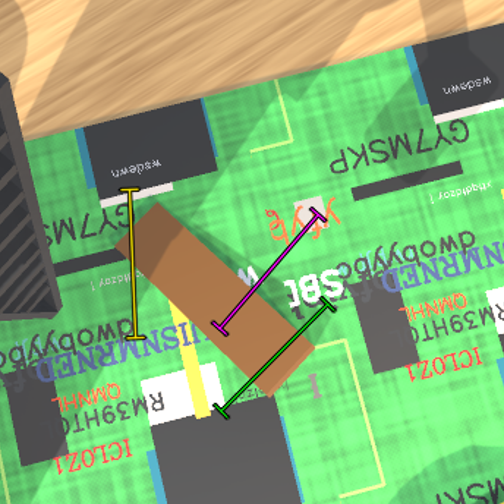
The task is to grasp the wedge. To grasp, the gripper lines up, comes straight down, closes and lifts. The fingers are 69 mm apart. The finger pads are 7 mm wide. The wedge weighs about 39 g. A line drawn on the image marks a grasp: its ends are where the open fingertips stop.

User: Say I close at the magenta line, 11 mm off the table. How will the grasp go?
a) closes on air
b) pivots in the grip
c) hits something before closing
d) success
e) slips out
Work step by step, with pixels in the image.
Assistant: Open fingertips: [219, 328] and [318, 214]
Way in: a finger hits the wedge at [223, 333].
Answer: c
